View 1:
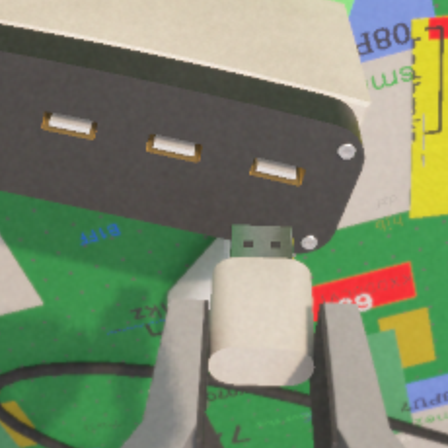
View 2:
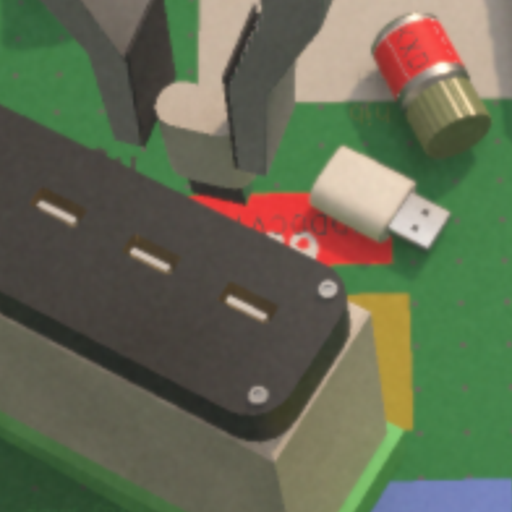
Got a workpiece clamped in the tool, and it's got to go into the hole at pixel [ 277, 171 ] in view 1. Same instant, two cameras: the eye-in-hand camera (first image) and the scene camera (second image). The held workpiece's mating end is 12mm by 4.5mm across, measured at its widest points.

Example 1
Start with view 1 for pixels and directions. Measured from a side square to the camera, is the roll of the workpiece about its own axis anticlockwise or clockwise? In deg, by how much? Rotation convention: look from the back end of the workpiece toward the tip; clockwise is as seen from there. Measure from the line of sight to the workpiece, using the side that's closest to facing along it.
3° clockwise
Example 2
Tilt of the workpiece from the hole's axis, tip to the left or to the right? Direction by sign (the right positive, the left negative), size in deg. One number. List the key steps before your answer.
Tip at (261,233)
30 mm back along its center line: (261,349)
If it were straight, that would be at (261,344)
The difference has a component of 0.1 px to the left
At about 5.85 px/mm, that's 0.1 / 5.85 = 0.0 mm
Its back end leans asin(0.0 / 30) = 0° that way
=> 0
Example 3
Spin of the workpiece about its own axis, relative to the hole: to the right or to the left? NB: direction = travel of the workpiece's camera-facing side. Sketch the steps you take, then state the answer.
Across its tip, its midline runs from (230,232) to (291,234)
Matched to the hole, that would run from (231,227) to (290,239)
So it's rolled about 13° to the left
=> Left
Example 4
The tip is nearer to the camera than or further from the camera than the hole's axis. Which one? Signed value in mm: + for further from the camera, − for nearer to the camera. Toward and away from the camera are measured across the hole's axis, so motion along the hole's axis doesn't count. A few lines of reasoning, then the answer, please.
View 1: tip at (261,233), hole at (277,171)
View 2: tip at (222,191), hole at (248,302)
Let g be the gap along the axis, d the offset away from view 1's camera, and s the offset to the right in view 1
s ≈ -3.9 mm
In view 1 it looks 12.0 mm out along the axis: 0.57 g + 0.82 d + 0.01 s = 12.0
In view 2 it looks 23.3 mm out along the axis: 0.48 g - 0.79 d - 0.38 s = 23.3
Solving: g = 32.5 mm, d = -7.9 mm
=> -7.9
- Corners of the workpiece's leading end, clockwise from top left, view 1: (231,224), (292,225), (290,243), (230,241)
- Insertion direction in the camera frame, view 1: [0.13, -0.65, 0.75]
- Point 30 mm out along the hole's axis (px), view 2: (232,233)
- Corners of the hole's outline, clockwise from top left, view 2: (230,280), (280,305), (267,325), (217,299)
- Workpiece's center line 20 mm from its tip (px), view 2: (210,143)
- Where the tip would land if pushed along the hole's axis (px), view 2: (240,267)
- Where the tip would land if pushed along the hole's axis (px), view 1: (259,144)
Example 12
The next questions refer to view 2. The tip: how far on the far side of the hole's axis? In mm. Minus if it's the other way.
8.8
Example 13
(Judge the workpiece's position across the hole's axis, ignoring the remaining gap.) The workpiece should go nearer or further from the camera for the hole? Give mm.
Nearer, 8.8 mm.
